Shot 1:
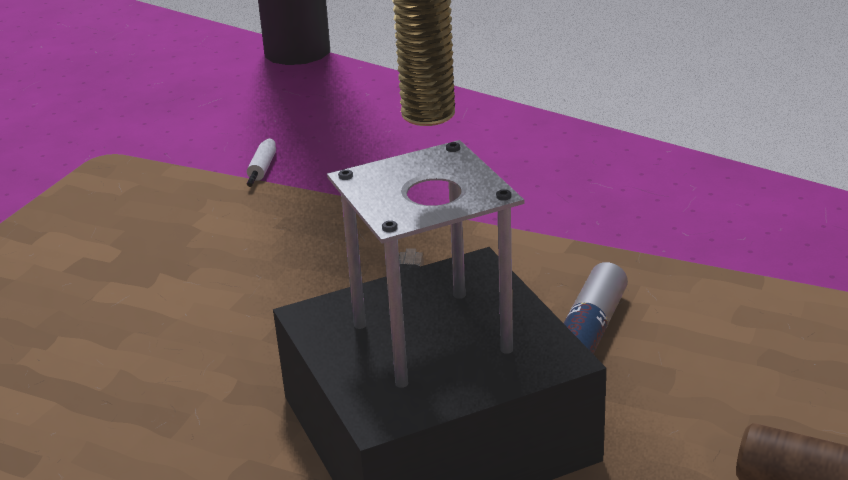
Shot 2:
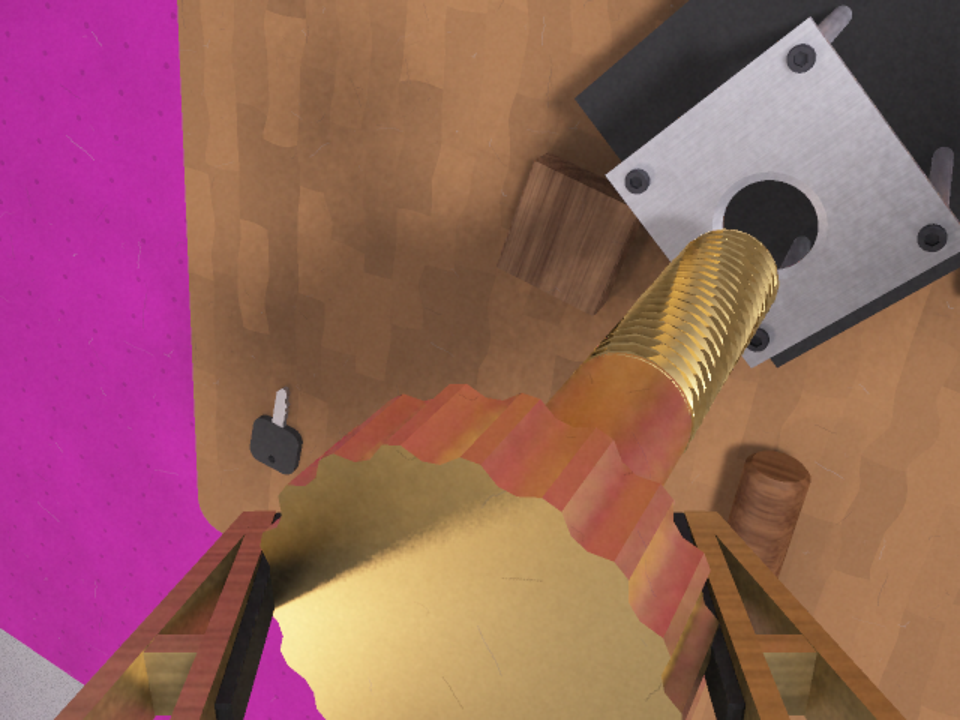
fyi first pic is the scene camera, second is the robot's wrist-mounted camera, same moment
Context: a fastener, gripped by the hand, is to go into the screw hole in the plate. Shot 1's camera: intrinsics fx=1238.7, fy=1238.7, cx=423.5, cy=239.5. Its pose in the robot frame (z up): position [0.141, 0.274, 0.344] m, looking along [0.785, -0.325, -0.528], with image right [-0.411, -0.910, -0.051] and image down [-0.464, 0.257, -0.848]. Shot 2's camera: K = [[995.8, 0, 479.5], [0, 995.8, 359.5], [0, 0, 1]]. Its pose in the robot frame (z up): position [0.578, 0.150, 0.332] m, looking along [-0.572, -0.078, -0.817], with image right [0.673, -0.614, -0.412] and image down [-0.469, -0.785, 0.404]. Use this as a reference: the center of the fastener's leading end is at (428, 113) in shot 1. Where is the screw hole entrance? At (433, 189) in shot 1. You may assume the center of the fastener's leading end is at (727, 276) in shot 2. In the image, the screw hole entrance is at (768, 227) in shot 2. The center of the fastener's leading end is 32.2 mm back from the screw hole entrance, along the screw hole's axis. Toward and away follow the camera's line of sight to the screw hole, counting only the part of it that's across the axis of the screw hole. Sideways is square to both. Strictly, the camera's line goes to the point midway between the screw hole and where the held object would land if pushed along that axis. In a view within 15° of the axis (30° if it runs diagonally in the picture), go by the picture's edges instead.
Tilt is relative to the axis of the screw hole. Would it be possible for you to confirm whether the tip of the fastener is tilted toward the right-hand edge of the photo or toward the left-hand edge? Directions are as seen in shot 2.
It is tilted toward the right-hand edge.
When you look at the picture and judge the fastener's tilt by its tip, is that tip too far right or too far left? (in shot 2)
The tip is too far right.
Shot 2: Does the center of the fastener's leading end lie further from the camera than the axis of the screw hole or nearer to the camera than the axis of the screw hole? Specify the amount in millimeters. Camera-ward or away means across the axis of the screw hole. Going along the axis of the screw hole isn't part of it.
further, 1.0 mm
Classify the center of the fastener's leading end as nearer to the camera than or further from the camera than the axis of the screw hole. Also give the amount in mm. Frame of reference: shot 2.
further, 1.0 mm
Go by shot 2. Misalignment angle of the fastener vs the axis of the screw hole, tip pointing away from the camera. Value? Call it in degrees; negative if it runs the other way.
-1
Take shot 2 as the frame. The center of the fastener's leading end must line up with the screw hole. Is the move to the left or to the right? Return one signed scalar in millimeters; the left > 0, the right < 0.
-1.9
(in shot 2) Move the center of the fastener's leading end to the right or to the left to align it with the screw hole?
right
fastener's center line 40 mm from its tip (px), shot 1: (422, 9)
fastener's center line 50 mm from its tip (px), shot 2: (646, 387)
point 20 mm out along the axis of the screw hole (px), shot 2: (751, 256)
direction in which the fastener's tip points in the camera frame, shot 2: [0.45, -0.41, 0.80]
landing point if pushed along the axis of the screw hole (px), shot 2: (758, 226)
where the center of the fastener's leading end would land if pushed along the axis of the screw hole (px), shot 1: (432, 192)
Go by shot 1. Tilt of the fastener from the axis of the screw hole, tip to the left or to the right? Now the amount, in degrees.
0 degrees
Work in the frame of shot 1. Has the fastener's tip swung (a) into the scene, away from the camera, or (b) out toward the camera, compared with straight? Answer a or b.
a
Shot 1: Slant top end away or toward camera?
away
